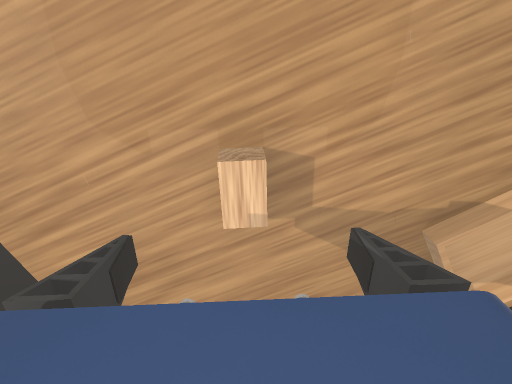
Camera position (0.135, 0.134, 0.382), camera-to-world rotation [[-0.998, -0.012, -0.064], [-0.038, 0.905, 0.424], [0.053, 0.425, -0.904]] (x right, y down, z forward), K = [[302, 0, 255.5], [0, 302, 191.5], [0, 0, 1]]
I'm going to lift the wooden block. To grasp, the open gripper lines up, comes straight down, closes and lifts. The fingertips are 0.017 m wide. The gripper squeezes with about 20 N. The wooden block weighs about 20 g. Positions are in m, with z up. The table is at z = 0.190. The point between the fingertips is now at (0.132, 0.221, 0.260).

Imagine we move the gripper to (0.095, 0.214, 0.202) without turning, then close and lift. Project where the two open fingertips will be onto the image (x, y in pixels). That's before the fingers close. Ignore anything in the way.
(219, 189) and (376, 185)

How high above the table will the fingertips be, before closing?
0.012 m

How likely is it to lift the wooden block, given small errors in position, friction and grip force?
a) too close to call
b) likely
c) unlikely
a
